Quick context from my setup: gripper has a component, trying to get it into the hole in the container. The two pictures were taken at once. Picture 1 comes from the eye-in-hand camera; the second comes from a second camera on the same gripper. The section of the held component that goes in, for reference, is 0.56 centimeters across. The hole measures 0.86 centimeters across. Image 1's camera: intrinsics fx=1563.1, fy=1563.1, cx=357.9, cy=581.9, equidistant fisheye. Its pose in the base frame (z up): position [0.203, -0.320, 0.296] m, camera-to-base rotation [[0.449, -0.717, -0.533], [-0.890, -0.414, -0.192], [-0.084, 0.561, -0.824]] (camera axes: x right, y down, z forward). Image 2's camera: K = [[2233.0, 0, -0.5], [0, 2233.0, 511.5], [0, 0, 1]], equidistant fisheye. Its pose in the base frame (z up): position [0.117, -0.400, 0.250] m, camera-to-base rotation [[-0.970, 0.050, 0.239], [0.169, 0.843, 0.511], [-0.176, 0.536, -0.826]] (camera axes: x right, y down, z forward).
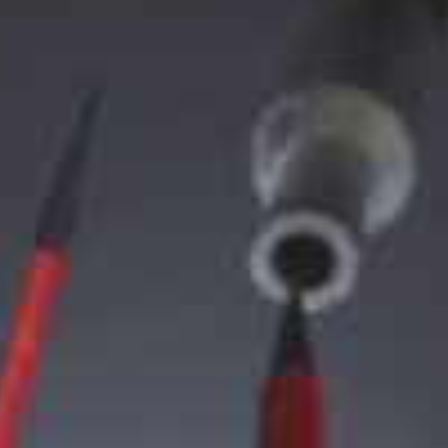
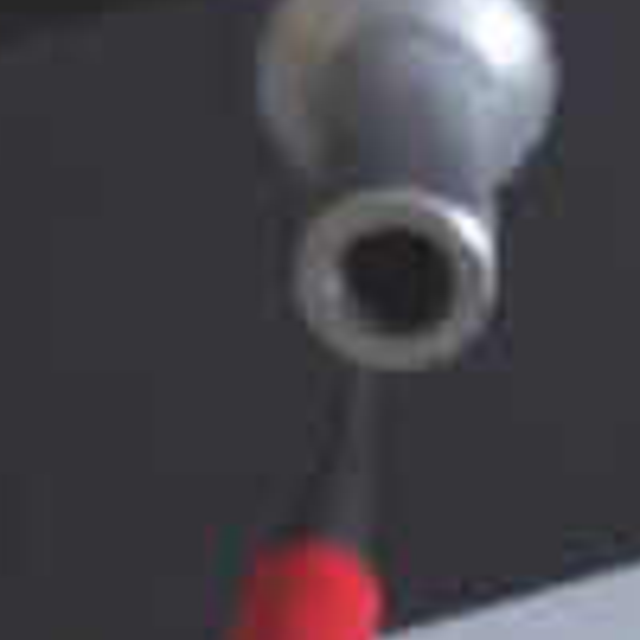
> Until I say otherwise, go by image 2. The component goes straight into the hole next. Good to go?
Not yet. Tilt the component's back end 2.9° right and 5.5° to the far side, pivoting on its tip. Shift the component 1.8 mm right and 1.1 mm to the near side. Then push it straight in.
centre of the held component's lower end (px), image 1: [295, 278]
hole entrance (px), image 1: [303, 261]
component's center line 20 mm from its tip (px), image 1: [292, 353]
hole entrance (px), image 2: [394, 283]
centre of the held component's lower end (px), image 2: [360, 370]
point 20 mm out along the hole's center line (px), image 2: [386, 436]
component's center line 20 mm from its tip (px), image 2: [330, 513]
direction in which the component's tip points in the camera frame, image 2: [0.23, -0.45, 0.86]
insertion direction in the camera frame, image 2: [0.18, -0.54, 0.83]
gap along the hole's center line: 10.3 mm
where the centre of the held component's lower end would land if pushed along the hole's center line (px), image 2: [366, 296]
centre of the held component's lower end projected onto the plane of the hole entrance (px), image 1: [305, 245]
